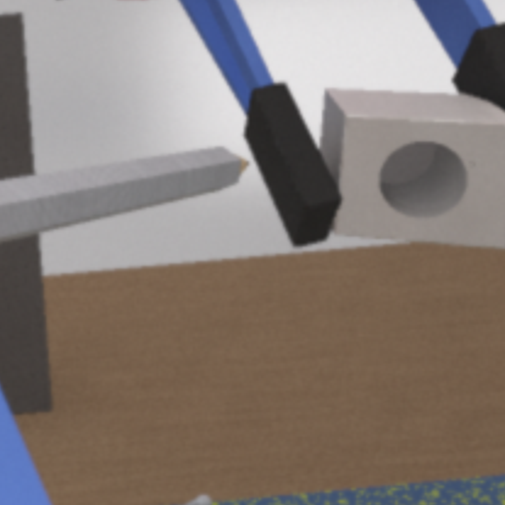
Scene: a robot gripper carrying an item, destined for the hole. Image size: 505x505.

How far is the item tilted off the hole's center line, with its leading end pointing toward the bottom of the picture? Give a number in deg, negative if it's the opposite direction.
6
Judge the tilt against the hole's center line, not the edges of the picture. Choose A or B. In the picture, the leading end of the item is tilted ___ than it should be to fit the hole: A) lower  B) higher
A
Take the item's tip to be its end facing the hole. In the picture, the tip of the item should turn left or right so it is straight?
left
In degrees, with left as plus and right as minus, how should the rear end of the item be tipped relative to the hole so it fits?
-24°
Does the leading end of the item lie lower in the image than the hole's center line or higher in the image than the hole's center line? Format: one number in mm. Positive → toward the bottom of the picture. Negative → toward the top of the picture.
-5
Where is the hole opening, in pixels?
(422, 180)
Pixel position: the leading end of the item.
(247, 163)
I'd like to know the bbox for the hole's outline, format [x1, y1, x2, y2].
[378, 141, 467, 218]
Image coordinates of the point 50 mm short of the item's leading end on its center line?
(104, 191)
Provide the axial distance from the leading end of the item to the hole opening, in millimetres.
17 mm
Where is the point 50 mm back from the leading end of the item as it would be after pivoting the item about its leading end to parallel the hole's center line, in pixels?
(271, 254)
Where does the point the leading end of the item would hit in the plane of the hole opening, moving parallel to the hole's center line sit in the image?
(241, 142)
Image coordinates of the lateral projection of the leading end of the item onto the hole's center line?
(445, 205)
